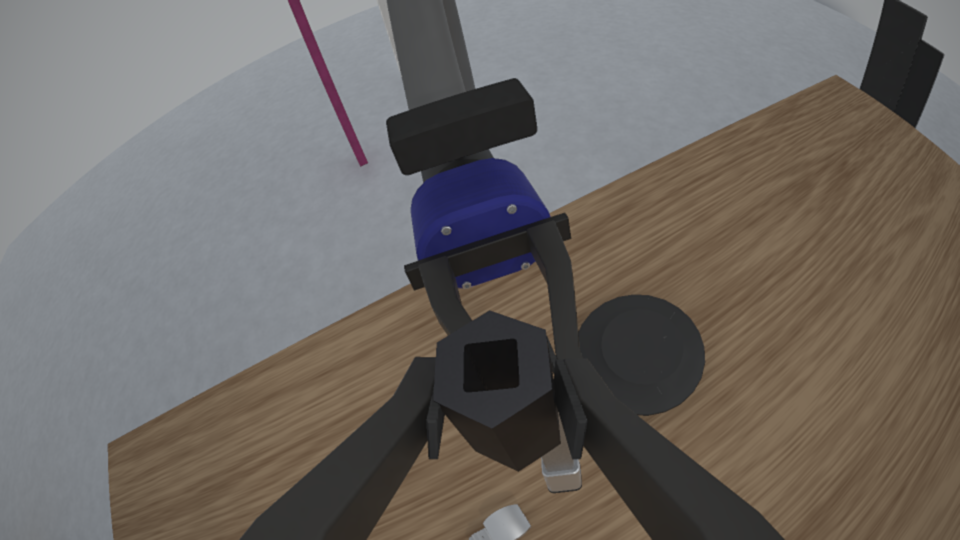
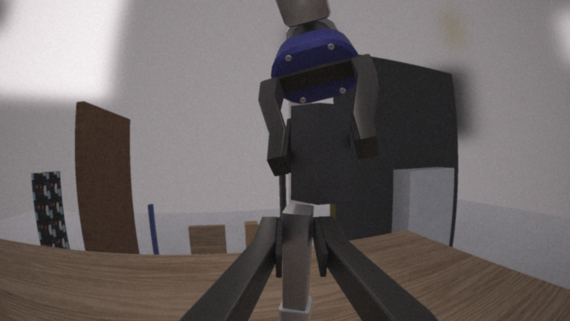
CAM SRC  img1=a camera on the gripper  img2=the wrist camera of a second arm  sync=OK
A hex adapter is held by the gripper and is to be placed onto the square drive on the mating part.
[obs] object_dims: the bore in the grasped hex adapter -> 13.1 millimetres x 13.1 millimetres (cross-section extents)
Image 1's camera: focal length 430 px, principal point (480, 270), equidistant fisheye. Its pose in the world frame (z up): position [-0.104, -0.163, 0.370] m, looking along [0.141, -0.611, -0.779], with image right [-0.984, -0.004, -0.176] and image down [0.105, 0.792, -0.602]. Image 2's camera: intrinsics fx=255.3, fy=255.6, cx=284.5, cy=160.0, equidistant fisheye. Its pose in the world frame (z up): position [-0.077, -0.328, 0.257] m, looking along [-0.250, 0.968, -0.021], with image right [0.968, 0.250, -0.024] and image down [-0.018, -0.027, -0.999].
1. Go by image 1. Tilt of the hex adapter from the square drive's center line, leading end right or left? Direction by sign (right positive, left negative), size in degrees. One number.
0
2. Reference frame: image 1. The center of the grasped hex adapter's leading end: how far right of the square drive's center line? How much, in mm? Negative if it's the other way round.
-11.4
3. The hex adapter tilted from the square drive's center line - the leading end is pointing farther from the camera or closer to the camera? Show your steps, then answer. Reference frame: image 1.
Leading end at (516, 425)
30 mm back along its center line: (500, 388)
If it were straight, that would be at (496, 377)
The difference has a component of 11.6 px closer to the camera
At about 3.13 px/mm, that's 11.6 / 3.13 = 3.7 mm
Its back end leans asin(3.7 / 30) = 7° that way, so its leading end points farther from the camera
Final answer: Farther
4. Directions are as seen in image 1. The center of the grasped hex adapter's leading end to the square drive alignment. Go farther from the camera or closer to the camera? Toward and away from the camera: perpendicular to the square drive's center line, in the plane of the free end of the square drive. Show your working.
Image 1: leading end at (516, 425), square drive at (544, 397)
Image 2: leading end at (321, 197), square drive at (298, 209)
Let g be the gap along the axis, d the offset away from image 1's camera, and s the offset to the right in image 1
s ≈ -11.4 mm
In image 1 it looks -6.7 mm out along the axis: 0.5 g + 0.86 d + 0.07 s = -6.7
In image 2 it looks 5.8 mm out along the axis: 0.93 g - 0.37 d - 0.02 s = 5.8
Solving: g = 2.6 mm, d = -8.4 mm
Final answer: Farther
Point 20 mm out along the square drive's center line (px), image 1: (535, 365)
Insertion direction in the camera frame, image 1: [0.24, 0.71, 0.66]
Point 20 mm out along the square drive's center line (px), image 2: (299, 166)
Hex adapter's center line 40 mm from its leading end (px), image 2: (321, 115)
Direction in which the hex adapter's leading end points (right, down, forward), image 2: [0.00, 1.00, 0.07]
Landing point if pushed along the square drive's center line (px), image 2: (320, 202)
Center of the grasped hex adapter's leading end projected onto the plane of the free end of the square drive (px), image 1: (518, 428)
